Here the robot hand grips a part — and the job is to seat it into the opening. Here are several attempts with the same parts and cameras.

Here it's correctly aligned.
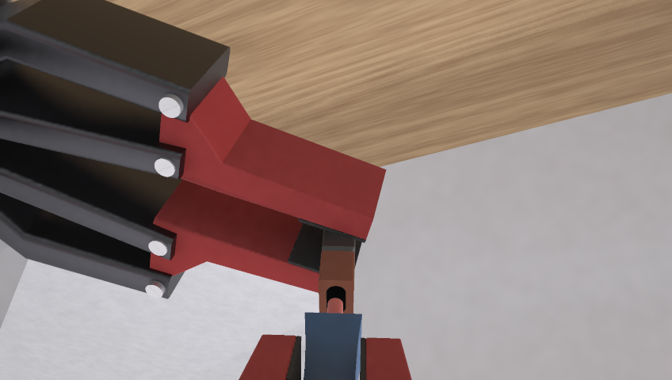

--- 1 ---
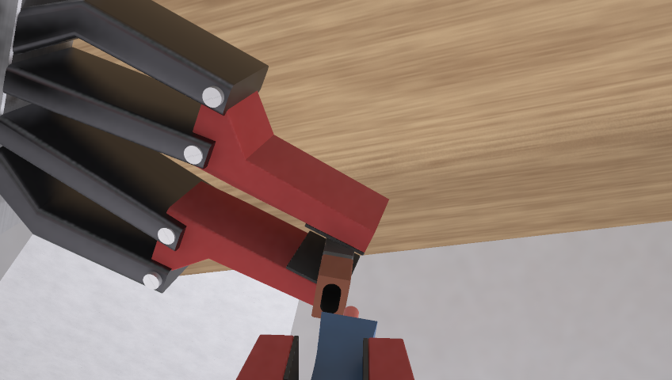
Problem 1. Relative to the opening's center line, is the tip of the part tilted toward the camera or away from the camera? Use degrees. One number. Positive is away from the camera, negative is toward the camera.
-5

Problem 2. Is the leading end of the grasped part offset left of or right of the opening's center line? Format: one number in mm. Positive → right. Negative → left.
4.7

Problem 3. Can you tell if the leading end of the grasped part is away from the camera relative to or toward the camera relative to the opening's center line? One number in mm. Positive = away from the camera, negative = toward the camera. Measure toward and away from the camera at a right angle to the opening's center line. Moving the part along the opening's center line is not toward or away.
-2.1

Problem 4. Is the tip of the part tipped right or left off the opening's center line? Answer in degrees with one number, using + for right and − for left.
3

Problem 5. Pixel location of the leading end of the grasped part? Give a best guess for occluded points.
x=350, y=318

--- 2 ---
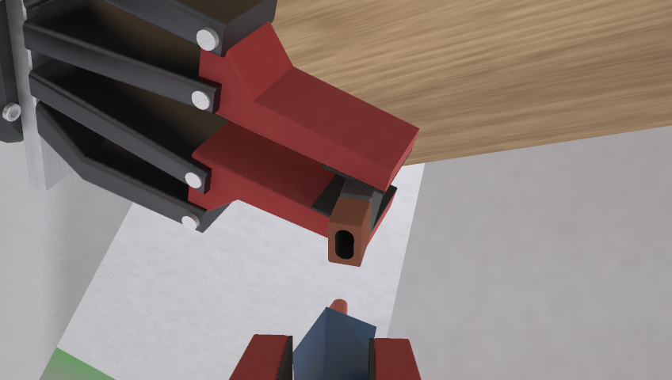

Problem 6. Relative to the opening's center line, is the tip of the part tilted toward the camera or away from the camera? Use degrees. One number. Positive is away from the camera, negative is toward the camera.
3

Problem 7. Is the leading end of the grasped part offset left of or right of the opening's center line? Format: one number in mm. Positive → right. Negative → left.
2.7

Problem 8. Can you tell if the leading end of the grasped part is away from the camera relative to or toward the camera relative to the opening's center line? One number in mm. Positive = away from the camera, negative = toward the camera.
7.8

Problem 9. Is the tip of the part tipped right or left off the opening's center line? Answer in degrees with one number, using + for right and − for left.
-11

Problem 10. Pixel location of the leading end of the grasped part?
x=335, y=309

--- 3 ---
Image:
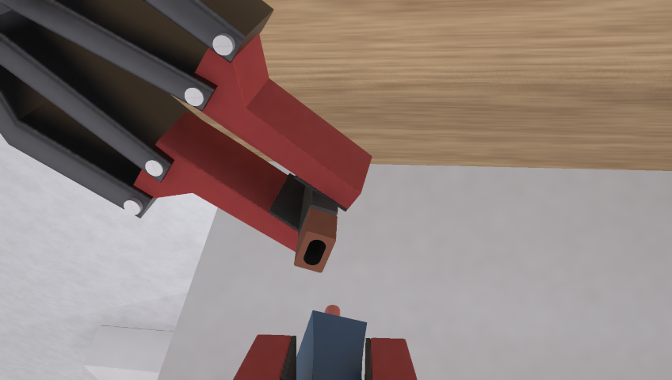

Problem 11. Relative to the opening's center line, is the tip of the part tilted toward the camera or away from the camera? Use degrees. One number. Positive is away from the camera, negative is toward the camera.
5

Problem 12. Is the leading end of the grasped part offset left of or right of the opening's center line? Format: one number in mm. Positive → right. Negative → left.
4.6

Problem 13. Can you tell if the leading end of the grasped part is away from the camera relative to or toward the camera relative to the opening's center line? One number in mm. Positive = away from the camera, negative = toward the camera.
-1.3

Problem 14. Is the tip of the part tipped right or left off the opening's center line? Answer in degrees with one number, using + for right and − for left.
-1

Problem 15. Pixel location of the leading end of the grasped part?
x=330, y=317

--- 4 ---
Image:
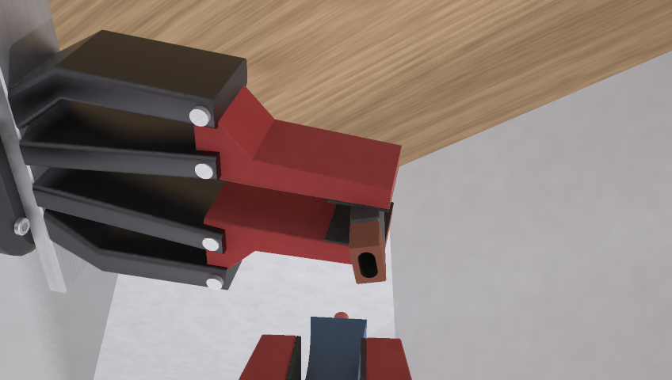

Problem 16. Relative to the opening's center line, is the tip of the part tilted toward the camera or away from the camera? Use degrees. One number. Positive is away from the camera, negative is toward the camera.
12

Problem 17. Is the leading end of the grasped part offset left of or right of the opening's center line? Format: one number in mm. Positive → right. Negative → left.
-5.4

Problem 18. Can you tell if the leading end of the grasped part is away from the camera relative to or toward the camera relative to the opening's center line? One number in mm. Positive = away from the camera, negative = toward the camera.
-0.3

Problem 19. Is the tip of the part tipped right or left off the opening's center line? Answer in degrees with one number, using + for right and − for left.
2

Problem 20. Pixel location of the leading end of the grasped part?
x=341, y=325

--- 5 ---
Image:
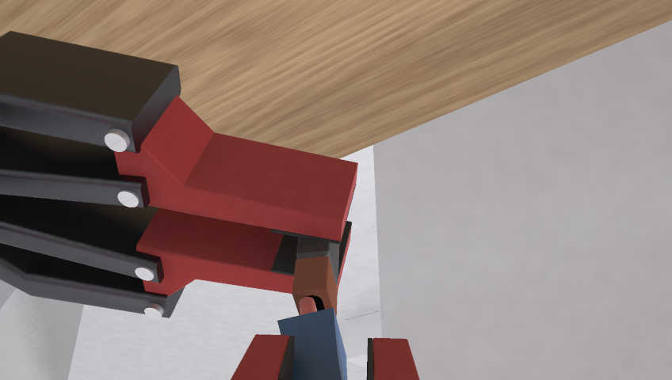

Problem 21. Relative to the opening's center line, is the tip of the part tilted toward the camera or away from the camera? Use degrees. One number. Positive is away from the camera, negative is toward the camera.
3

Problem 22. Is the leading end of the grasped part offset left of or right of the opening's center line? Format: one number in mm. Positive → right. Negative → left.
-1.2

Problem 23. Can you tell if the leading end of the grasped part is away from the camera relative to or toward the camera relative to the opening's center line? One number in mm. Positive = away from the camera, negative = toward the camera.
-0.5

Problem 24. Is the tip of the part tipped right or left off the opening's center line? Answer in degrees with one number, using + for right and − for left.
-10

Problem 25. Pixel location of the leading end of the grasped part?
x=308, y=307

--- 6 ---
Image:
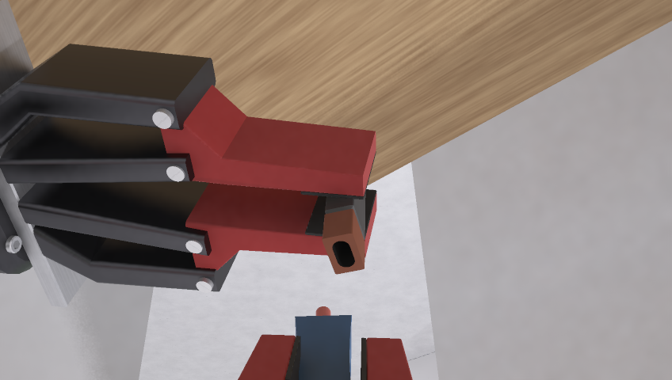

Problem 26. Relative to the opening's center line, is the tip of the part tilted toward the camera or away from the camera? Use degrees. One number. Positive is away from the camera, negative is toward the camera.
8

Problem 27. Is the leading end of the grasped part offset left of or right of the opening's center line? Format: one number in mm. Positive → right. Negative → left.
-3.4

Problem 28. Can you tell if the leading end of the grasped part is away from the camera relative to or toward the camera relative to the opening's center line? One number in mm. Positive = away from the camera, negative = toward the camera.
2.1

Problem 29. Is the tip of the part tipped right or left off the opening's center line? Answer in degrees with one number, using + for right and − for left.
-4

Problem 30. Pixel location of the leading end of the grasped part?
x=323, y=319

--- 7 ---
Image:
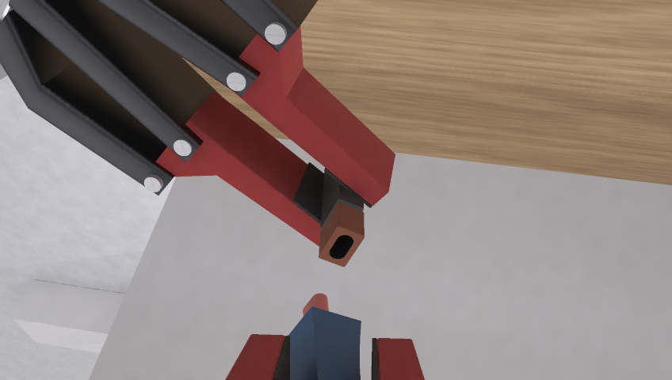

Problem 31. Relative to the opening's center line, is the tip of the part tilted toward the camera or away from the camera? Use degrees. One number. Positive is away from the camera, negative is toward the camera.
-4

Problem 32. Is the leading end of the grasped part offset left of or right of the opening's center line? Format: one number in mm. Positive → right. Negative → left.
-5.2

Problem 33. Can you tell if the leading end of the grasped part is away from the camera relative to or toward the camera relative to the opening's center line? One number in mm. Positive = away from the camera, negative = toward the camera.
-5.7

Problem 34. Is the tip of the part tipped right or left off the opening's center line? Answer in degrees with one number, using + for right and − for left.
-6

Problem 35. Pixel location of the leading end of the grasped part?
x=315, y=303
